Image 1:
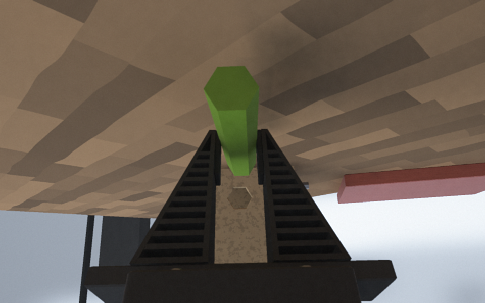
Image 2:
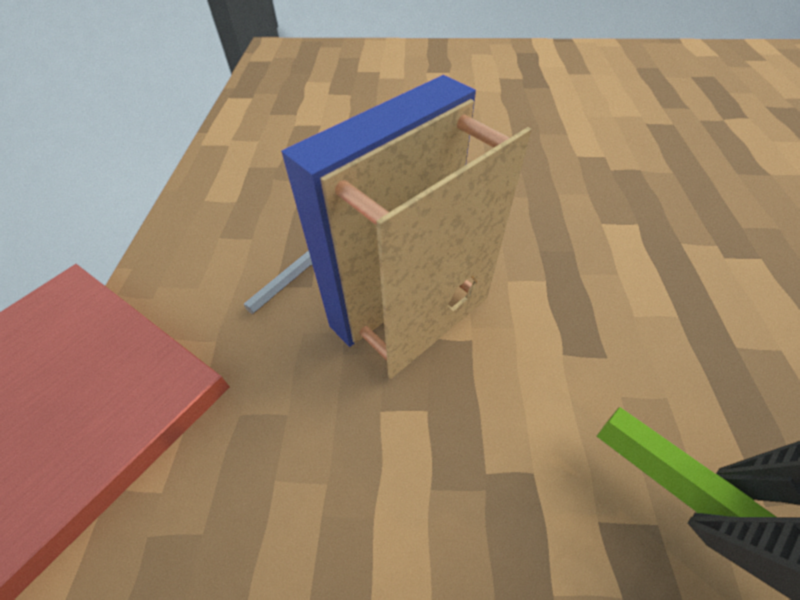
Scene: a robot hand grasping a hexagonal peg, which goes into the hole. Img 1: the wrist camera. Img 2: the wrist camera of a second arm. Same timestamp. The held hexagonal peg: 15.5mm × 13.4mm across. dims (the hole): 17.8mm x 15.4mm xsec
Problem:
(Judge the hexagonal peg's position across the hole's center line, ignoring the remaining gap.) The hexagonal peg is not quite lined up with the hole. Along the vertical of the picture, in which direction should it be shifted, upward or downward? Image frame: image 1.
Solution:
Downward
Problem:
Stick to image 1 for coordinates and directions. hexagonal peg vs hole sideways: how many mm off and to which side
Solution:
1.0 mm, right
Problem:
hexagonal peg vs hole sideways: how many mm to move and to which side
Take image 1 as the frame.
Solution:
1.0 mm, left
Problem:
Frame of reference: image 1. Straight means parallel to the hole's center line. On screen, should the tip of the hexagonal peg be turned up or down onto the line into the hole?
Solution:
down
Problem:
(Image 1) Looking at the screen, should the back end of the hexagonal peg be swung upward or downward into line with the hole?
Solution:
upward
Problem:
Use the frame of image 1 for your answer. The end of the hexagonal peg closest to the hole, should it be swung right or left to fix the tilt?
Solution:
It should be swung left.
